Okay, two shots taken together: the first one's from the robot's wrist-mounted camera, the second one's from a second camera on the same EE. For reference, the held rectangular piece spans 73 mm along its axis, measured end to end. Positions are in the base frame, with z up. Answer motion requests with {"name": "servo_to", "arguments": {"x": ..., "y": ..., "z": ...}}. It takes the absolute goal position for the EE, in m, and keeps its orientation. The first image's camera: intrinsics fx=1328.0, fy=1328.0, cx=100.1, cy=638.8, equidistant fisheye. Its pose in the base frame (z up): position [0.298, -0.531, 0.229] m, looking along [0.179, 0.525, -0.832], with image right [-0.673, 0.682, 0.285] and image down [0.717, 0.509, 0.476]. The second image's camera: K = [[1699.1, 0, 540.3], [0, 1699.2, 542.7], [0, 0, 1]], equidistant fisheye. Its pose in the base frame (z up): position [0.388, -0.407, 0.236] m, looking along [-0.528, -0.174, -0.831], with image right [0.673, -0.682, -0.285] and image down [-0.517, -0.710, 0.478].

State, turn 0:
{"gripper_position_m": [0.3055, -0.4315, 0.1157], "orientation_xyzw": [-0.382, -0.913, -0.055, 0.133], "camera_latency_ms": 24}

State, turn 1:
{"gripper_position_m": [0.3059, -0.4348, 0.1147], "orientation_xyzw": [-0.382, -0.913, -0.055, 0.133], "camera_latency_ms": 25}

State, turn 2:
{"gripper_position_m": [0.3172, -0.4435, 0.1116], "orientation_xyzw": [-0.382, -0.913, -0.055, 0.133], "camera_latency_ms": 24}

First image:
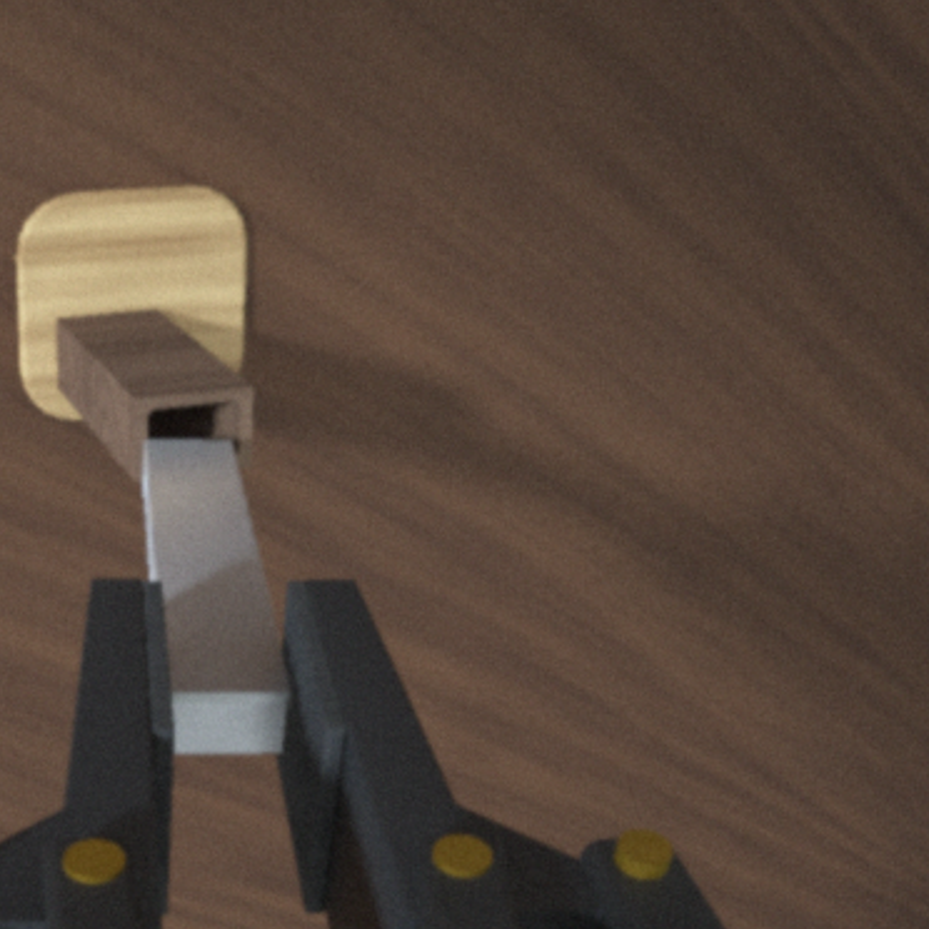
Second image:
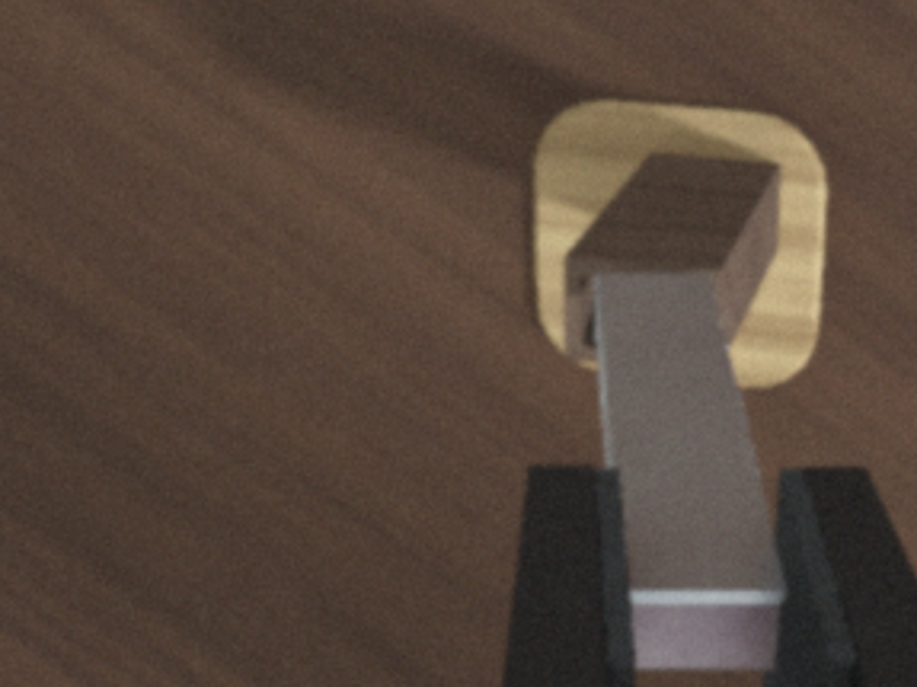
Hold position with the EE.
{"name": "servo_to", "arguments": {"x": 0.3172, "y": -0.4435, "z": 0.1116}}

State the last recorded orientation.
[-0.382, -0.913, -0.055, 0.133]

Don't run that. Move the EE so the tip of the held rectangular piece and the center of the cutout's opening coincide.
{"name": "servo_to", "arguments": {"x": 0.3134, "y": -0.4444, "z": 0.1088}}

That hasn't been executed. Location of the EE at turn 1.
[0.3059, -0.4348, 0.1147]
